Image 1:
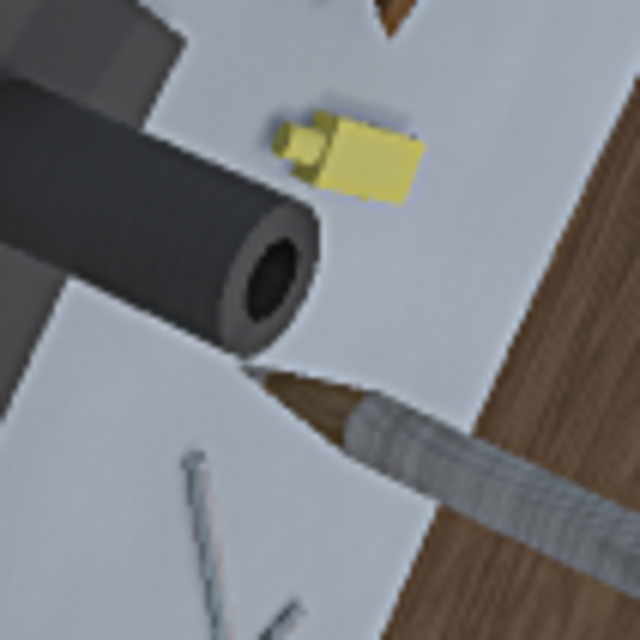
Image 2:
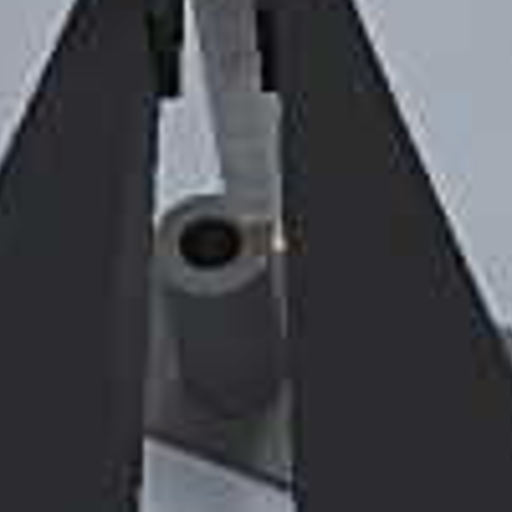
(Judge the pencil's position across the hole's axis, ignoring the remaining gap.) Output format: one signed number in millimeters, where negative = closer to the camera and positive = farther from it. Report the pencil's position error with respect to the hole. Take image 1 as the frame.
-1

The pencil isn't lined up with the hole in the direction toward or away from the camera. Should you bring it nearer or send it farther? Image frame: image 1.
Farther

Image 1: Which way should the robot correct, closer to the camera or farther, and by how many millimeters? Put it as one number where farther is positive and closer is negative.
+1 mm

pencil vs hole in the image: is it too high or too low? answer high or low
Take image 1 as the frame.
low

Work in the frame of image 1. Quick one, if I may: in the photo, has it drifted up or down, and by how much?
Down, 8 mm

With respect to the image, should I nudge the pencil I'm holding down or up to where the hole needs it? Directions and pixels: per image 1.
up
